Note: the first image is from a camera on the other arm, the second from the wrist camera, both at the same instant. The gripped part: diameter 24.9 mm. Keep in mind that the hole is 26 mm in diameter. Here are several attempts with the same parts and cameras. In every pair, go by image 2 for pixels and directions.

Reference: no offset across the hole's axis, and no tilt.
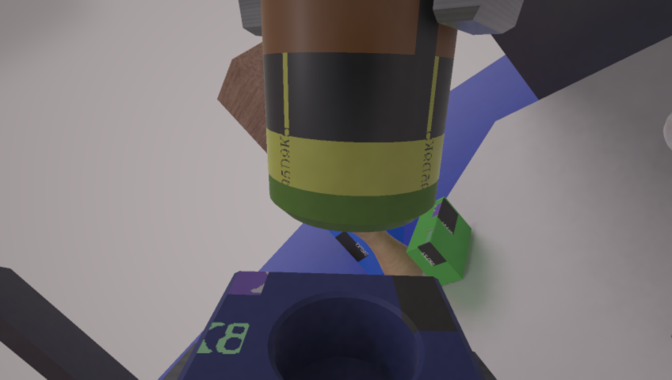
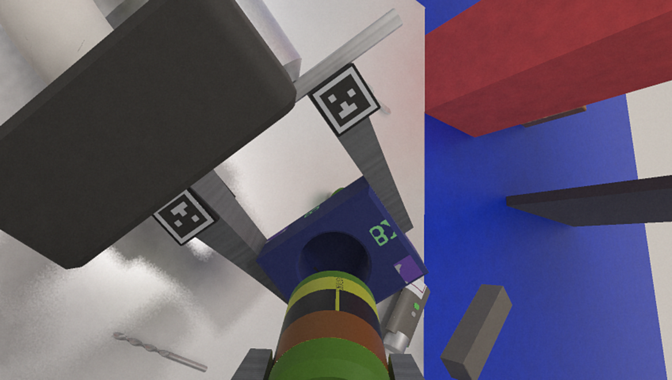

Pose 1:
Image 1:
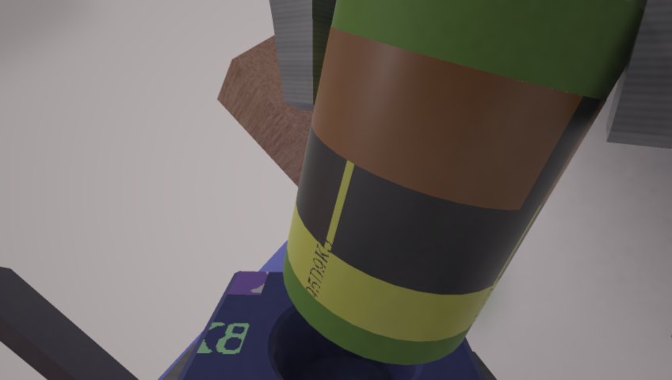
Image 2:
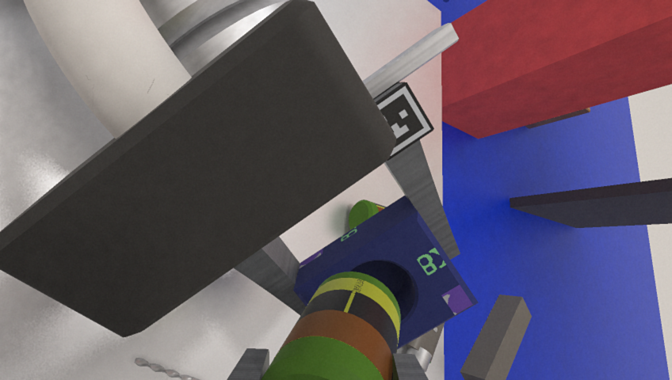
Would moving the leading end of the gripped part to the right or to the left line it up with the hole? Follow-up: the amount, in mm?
7 mm right
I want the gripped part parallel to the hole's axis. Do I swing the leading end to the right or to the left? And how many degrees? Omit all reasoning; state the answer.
14.3° left
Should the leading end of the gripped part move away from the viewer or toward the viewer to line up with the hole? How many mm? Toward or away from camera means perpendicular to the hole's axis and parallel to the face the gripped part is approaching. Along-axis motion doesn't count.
8 mm away
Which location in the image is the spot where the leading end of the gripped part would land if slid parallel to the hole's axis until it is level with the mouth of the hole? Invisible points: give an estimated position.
(354, 279)

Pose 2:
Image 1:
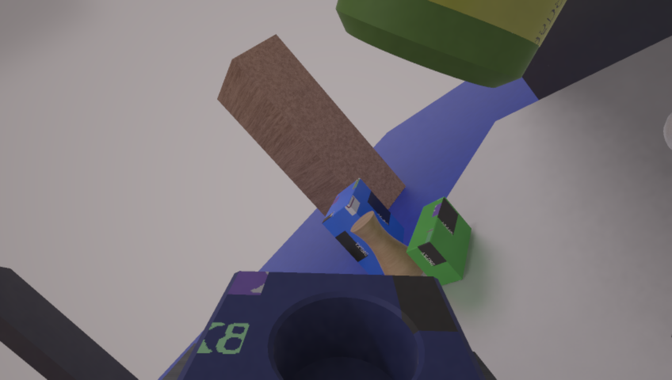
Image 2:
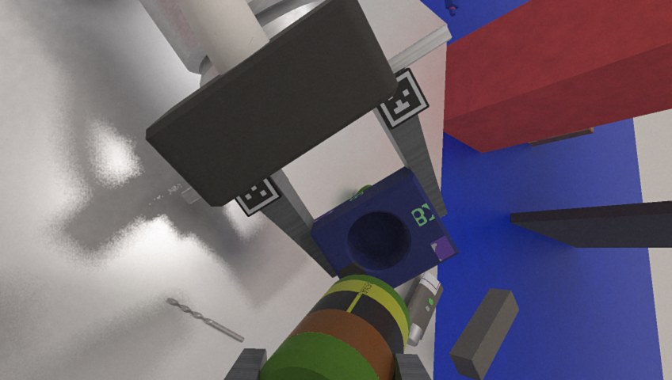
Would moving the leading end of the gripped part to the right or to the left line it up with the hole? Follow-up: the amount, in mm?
8 mm right
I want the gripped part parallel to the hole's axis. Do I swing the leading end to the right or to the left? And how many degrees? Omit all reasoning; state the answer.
19.4° left
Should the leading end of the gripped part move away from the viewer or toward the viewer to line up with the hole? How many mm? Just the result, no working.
2 mm toward
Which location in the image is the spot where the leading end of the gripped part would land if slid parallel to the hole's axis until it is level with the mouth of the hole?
(360, 250)

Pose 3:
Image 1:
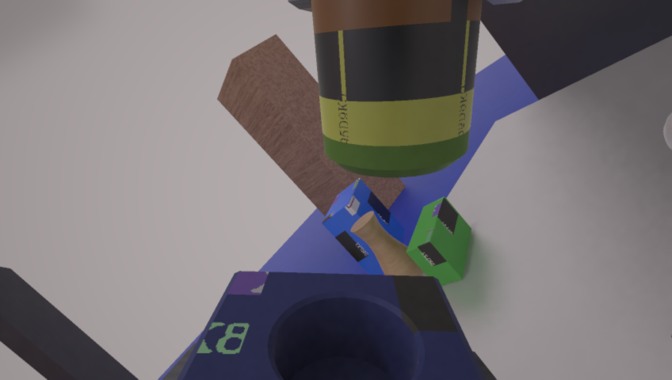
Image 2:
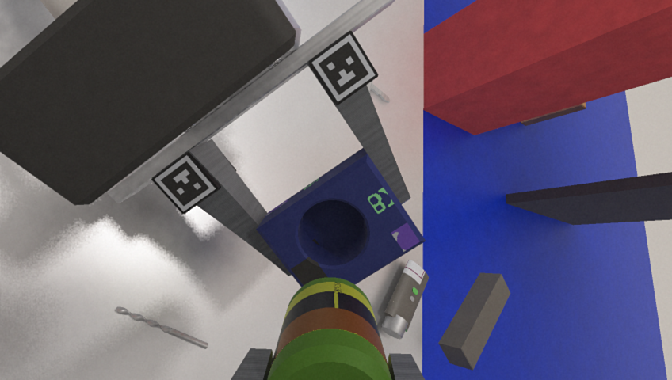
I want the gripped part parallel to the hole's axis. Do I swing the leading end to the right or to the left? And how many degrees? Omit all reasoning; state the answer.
1.1° right
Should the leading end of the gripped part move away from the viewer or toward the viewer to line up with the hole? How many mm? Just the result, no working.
13 mm toward
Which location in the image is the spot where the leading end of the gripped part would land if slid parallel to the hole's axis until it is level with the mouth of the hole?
(332, 267)
